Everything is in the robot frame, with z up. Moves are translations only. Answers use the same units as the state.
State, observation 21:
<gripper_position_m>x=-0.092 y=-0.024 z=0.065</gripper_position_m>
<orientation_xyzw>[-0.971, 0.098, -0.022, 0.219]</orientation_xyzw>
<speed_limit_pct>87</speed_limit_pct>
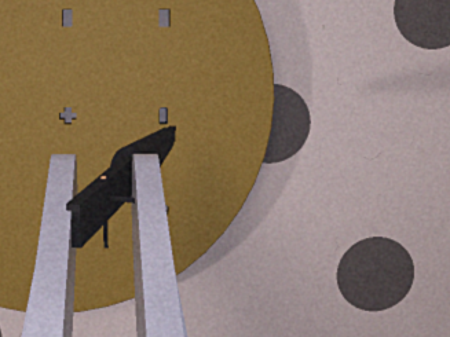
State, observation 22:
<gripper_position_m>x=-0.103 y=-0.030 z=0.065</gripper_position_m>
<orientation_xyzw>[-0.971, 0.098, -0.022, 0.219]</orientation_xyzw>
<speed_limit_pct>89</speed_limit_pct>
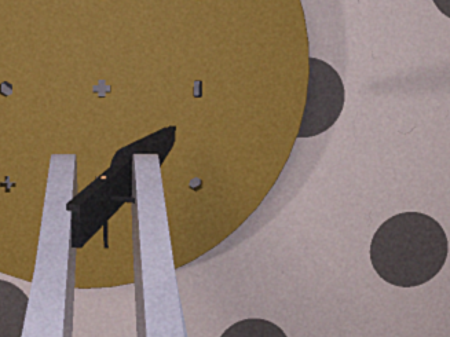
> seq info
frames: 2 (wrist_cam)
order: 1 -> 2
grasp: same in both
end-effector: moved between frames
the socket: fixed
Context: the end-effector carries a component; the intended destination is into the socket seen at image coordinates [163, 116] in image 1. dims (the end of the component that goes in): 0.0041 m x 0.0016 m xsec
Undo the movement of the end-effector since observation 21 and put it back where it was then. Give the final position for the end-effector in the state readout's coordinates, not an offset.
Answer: x=-0.092 y=-0.024 z=0.065
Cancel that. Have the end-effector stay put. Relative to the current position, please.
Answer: x=0.000 y=0.000 z=0.000
